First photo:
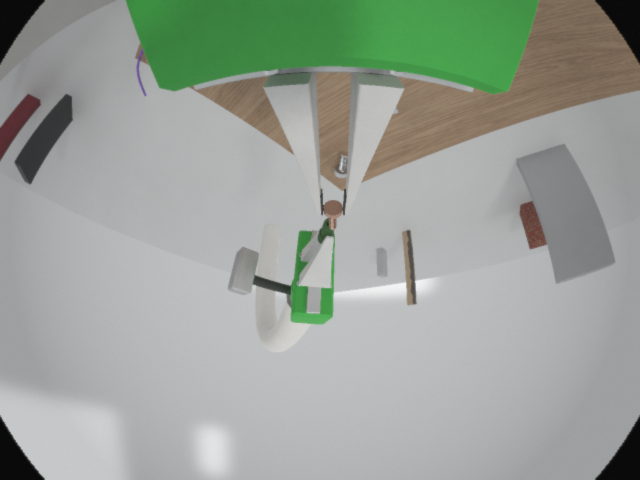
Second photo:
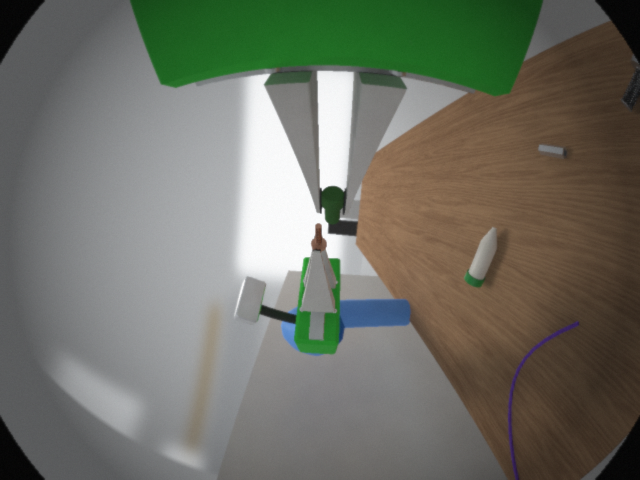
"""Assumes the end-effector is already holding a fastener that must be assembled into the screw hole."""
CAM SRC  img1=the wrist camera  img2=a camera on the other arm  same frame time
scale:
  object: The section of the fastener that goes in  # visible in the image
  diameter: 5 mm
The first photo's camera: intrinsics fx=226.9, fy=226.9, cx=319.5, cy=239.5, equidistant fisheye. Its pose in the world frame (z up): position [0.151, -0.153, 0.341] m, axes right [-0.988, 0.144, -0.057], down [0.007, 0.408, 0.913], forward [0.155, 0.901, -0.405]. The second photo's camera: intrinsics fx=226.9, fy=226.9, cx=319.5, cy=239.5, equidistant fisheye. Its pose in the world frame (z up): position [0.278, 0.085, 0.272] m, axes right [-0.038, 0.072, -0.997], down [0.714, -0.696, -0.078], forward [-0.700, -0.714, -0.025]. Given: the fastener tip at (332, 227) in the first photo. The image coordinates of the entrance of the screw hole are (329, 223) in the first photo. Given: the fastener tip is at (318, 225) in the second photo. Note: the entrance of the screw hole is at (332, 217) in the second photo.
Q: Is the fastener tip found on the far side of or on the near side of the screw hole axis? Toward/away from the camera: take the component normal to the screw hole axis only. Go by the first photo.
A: near side

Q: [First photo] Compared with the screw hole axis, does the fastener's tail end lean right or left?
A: left

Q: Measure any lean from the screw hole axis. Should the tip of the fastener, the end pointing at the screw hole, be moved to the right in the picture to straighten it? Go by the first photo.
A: No
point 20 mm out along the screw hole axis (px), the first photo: (335, 207)
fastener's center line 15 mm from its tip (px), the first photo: (332, 214)
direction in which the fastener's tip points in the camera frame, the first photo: [0.04, 0.48, 0.88]
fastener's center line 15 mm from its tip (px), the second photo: (318, 239)
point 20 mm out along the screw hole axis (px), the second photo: (331, 233)
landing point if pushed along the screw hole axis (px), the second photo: (317, 217)
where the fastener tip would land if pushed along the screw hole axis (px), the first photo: (330, 234)
